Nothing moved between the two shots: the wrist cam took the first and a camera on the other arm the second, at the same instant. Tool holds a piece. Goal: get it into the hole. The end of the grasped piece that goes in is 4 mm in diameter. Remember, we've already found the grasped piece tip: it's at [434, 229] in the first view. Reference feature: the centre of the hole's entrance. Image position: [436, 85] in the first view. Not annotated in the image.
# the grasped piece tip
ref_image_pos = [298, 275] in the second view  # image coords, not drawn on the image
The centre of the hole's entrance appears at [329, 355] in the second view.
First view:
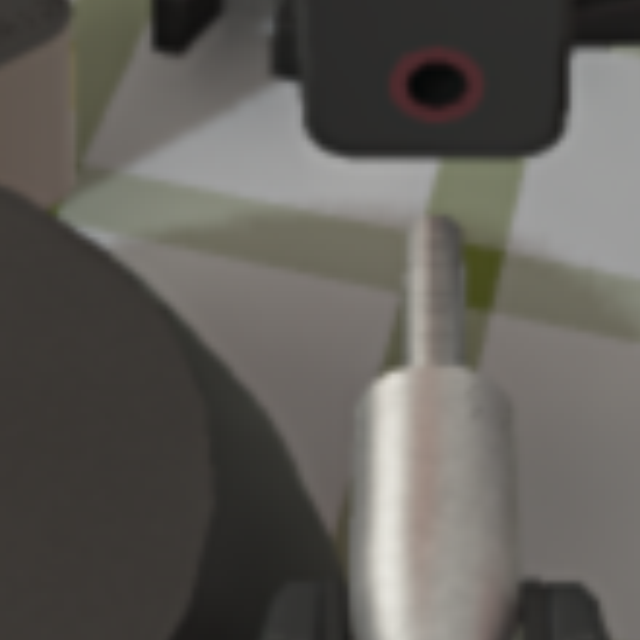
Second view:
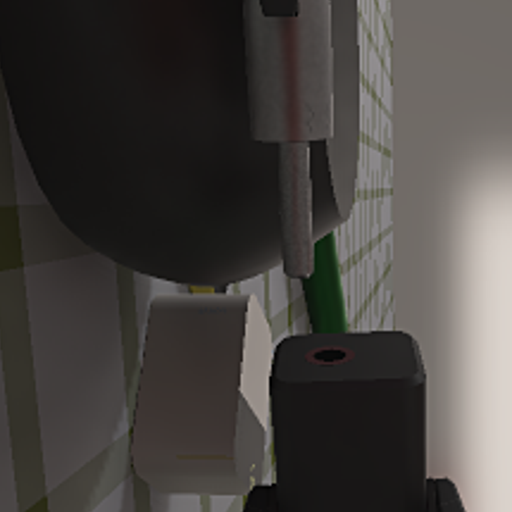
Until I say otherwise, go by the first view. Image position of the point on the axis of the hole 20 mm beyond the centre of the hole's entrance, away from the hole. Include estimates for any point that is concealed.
[435, 278]
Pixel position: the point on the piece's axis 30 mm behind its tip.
[434, 570]
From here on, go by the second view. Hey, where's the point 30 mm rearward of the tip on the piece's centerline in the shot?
[287, 32]
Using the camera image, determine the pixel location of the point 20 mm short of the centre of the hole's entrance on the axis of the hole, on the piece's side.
[322, 211]
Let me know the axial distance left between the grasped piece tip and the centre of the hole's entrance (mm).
11.5 mm
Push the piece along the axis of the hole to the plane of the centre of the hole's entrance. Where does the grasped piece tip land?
[303, 356]
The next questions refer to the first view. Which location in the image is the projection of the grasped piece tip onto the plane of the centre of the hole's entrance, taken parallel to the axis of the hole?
[435, 123]
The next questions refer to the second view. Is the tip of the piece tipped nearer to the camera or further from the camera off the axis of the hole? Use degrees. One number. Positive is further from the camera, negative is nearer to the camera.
0
